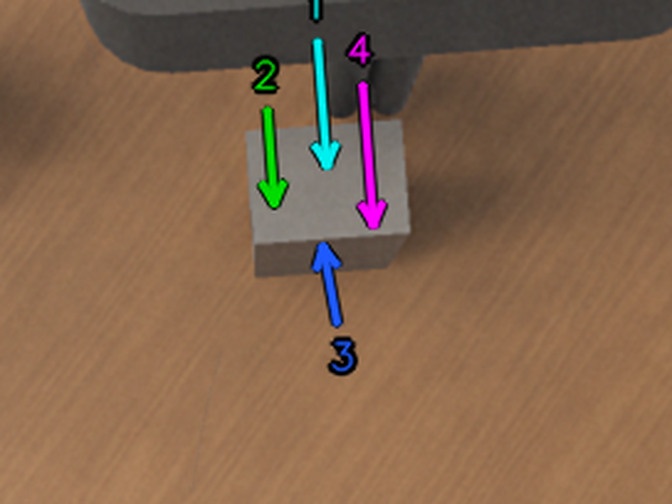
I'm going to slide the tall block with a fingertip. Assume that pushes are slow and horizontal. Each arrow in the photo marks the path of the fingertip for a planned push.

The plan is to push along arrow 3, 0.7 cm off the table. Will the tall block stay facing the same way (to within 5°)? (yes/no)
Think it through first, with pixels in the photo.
The push goes from [337, 322] to [323, 246].
In the photo, it goes mostly up.
The center of mass is at [322, 205]. Projected to the push's height, it's at [318, 222].
The push's line passes through the center of mass.
Pushing up, through the center of mass, slides it with almost no turn.
Answer: yes
